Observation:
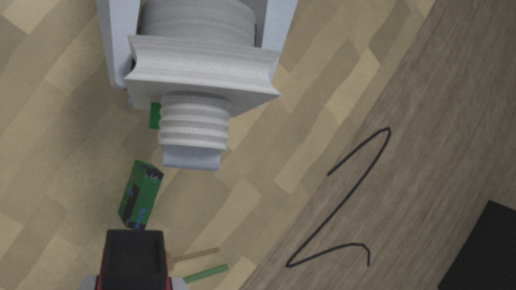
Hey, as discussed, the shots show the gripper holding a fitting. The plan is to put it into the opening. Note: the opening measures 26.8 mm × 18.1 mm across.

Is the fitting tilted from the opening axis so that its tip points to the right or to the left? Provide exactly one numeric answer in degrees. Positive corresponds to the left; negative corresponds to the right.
1.5
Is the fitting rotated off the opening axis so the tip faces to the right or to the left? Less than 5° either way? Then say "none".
none
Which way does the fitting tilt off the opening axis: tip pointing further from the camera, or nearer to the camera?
Nearer
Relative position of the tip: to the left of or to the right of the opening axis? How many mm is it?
15.6 mm right
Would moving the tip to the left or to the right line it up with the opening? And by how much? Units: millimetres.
15.6 mm left
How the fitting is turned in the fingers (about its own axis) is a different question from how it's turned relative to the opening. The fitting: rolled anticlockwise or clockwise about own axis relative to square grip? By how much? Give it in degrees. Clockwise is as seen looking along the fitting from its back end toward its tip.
20.0° clockwise
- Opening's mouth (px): [134, 250]
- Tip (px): [187, 168]
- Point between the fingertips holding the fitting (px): [191, 97]
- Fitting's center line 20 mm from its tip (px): [192, 104]
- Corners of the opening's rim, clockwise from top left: [110, 230], [159, 231], [163, 273], [105, 272]
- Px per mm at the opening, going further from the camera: 1.5
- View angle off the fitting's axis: 88.9°
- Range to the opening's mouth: 13.5 cm
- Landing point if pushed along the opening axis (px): [180, 251]
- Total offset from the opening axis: 15.6 mm
